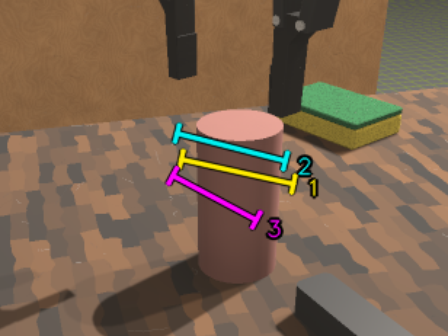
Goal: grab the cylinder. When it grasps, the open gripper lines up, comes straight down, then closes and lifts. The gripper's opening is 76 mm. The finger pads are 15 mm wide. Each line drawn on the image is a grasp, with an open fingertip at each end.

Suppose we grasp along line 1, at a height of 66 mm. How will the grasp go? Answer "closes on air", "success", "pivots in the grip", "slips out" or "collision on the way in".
success
